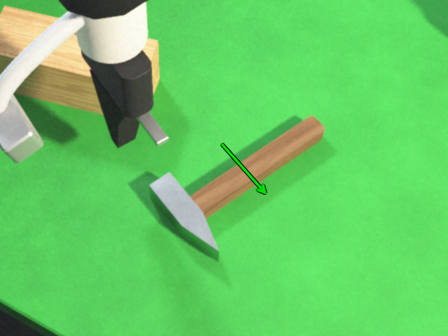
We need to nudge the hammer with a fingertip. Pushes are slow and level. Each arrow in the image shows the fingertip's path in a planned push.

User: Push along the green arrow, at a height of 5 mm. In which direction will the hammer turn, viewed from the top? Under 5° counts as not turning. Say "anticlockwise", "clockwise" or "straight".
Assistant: clockwise
